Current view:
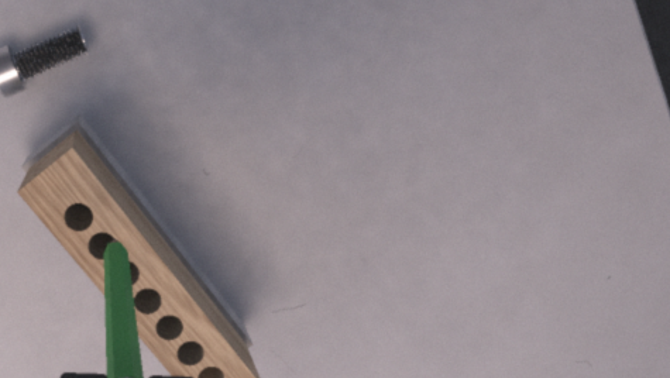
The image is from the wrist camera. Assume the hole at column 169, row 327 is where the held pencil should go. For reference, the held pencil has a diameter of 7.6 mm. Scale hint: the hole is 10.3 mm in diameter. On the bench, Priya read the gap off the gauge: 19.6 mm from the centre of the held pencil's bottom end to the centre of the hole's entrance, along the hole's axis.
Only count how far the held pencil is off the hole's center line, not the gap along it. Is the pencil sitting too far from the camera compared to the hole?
No
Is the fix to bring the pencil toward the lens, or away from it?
Away from the lens, 42.5 mm.
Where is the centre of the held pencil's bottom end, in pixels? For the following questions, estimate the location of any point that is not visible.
x=114, y=239
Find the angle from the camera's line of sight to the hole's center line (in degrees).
23°
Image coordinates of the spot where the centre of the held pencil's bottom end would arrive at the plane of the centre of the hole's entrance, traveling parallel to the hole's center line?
x=114, y=223
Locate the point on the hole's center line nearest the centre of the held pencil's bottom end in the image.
x=173, y=349
